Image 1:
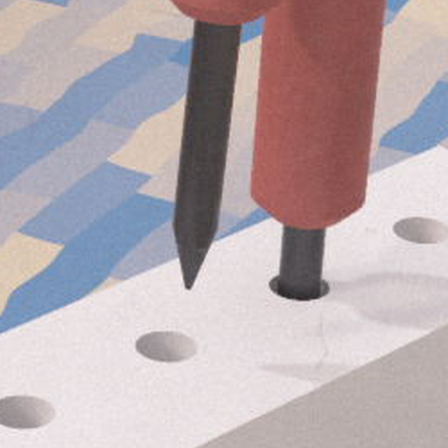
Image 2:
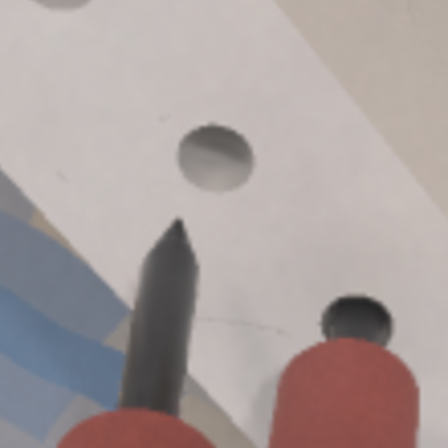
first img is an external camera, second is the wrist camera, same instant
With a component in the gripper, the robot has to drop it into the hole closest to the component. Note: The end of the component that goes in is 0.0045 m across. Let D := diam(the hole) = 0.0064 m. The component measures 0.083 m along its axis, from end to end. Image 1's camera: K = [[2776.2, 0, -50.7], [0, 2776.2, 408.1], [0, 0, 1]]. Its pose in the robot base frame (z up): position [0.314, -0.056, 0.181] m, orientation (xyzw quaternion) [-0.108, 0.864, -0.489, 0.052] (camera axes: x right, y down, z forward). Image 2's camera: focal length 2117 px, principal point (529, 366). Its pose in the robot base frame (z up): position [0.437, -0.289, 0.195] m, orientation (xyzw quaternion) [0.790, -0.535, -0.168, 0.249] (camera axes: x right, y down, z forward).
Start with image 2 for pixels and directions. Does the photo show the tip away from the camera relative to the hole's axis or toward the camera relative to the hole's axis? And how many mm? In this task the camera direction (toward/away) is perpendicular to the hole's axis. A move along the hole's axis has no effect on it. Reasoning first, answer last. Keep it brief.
Image 2: tip at (178, 221), hole at (215, 159)
Image 1: tip at (188, 288), hole at (166, 346)
Let g be the gap along the axis, d the offset away from image 2's camera, and s the offset to the right in image 2
s ≈ -1.7 mm
In image 2 it looks 5.5 mm out along the axis: 0.51 g + 0.86 d + 0.01 s = 5.5
In image 1 it looks 5.8 mm out along the axis: 0.87 g - 0.03 d + 0.49 s = 5.8
Solving: g = 7.7 mm, d = 1.9 mm
So: Away, 1.9 mm
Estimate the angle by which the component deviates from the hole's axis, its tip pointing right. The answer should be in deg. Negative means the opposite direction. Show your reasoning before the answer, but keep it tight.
Tip at (178, 221)
20 mm back along its center line: (154, 376)
If it were straight, that would be at (140, 364)
The difference has a component of 16.0 px right
At about 14.09 px/mm, that's 16.0 / 14.09 = 1.1 mm
Its rear end leans asin(1.1 / 20) = 3° that way, so its tip points left
So: -3
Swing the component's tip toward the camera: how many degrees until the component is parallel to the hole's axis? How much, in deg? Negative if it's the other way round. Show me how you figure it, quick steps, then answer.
Tip at (178, 221)
20 mm back along its center line: (154, 376)
If it were straight, that would be at (140, 364)
The difference has a component of 8.5 px away from the camera
At about 11.19 px/mm, that's 8.5 / 11.19 = 0.8 mm
Its rear end leans asin(0.8 / 20) = 2° that way, so its tip points toward the camera
So: -2
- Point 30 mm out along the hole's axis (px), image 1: (183, 72)
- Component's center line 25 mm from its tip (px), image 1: (215, 50)
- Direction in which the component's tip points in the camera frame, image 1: [-0.06, 0.88, 0.47]
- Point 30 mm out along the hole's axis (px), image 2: (164, 368)
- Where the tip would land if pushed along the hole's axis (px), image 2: (190, 172)
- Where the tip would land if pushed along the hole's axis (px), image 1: (183, 356)
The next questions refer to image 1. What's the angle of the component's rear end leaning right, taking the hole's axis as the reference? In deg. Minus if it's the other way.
2
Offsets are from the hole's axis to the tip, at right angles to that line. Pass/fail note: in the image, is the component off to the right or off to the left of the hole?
Off to the right
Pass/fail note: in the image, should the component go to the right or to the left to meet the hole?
To the left
